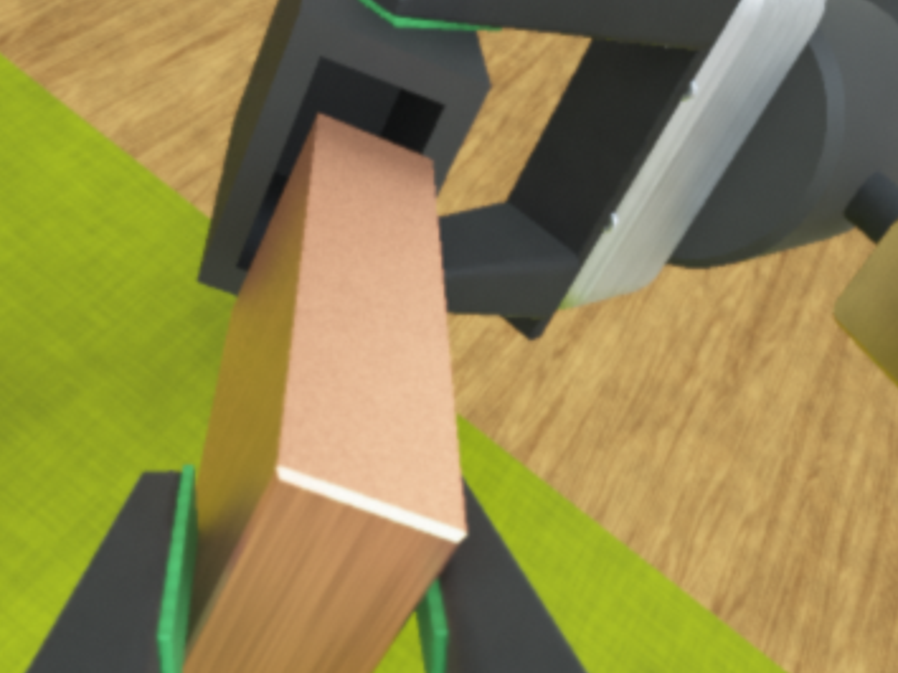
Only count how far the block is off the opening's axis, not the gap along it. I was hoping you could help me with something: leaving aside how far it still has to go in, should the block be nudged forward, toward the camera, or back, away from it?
forward
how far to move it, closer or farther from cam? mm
closer, 3.2 mm
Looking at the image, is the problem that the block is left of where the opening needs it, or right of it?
It's left of it.
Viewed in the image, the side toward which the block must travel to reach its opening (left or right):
Right
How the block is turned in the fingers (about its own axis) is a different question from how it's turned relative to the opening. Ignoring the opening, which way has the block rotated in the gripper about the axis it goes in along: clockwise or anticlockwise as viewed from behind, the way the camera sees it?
clockwise
